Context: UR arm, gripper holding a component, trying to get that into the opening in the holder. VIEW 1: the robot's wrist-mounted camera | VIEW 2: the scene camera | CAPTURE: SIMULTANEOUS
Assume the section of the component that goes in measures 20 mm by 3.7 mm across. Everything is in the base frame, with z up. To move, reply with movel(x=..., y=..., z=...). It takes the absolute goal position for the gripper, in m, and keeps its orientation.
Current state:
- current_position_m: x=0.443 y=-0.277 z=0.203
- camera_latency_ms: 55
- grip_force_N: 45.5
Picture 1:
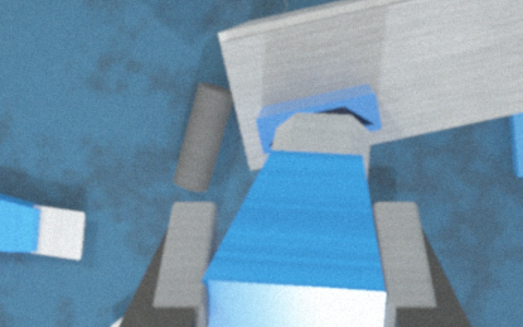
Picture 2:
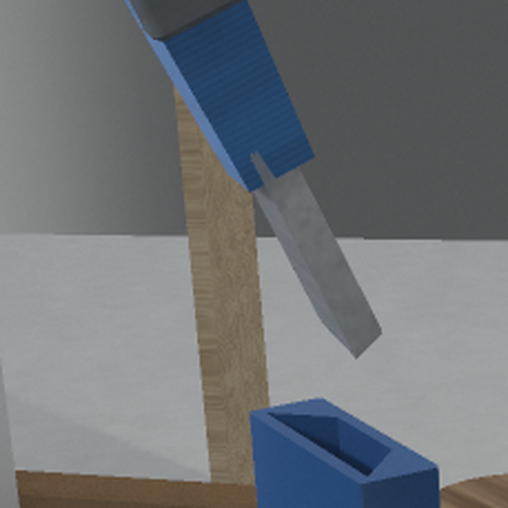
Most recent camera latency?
55 ms
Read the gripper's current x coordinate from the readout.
0.443
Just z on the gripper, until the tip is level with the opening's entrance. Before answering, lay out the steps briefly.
Now at x=0.443 y=-0.277 z=0.203
Move by x=0.000 y=0.000 z=-0.011
x: 0.443 + 0.000 = 0.443
y: -0.277 + 0.000 = -0.277
z: 0.203 - 0.011 = 0.192
=> movel(x=0.443, y=-0.277, z=0.192)
